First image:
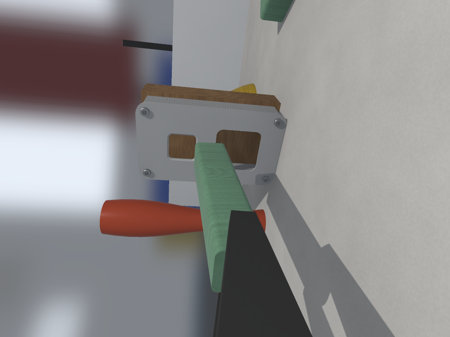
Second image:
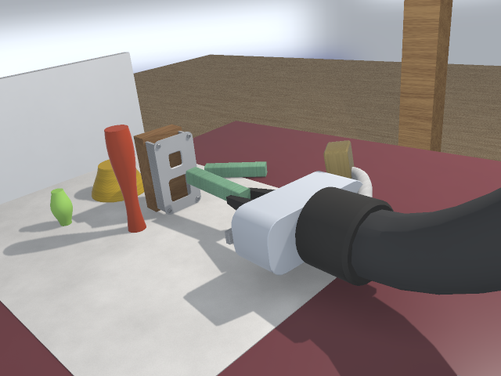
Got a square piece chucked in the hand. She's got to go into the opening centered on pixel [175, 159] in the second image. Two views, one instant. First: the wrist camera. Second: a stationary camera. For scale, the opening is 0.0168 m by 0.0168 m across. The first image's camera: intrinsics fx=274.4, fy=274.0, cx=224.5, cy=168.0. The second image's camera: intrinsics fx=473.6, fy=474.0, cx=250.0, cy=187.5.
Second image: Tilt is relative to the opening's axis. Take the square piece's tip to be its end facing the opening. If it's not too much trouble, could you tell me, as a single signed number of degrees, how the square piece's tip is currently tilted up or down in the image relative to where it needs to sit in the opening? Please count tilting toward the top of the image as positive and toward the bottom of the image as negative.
+2°

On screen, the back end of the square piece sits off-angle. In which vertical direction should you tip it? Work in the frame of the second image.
Up

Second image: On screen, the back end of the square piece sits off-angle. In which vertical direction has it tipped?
Down

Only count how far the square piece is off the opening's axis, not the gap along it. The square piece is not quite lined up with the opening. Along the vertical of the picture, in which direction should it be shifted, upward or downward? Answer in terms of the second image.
Upward

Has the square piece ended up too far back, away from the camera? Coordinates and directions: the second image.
Yes

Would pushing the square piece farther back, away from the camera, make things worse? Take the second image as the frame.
Yes

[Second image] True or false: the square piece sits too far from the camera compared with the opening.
True

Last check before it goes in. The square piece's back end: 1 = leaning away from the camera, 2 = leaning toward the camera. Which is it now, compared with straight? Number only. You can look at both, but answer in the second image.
1
